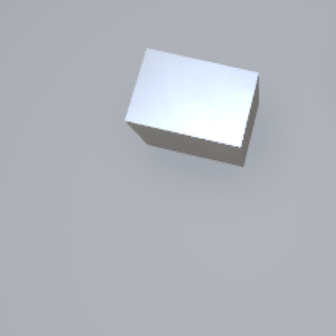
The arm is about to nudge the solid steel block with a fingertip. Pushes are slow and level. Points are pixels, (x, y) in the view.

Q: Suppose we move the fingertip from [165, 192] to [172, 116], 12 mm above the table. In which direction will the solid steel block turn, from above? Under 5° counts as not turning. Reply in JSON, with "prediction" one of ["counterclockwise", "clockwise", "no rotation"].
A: {"prediction": "clockwise"}
